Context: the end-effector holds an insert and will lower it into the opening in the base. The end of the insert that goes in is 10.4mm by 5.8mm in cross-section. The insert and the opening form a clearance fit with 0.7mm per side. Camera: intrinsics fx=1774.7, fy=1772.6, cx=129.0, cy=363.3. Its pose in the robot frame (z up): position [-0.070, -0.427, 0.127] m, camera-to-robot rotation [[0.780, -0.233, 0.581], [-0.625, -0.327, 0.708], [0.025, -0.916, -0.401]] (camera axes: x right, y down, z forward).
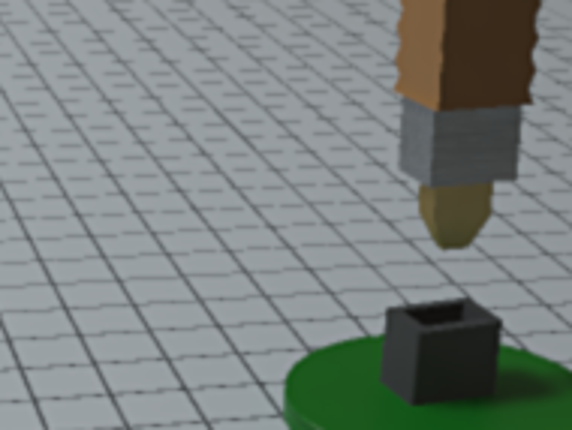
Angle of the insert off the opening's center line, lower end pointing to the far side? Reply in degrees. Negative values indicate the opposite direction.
-3
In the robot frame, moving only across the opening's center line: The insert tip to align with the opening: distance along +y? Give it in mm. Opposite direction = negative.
-1.9
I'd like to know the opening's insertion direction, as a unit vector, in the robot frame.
[0.00, 0.00, -1.00]
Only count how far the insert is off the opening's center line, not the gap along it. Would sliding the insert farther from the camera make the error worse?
Yes
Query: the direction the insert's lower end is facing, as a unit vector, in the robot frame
[-0.01, -0.06, -1.00]
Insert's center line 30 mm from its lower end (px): (464, 66)
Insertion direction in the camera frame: [-0.03, 0.92, 0.40]
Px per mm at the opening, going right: 6.1
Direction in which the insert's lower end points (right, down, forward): [0.00, 0.94, 0.35]
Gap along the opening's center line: 10.8 mm
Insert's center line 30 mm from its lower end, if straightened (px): (470, 68)
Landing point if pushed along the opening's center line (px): (445, 307)
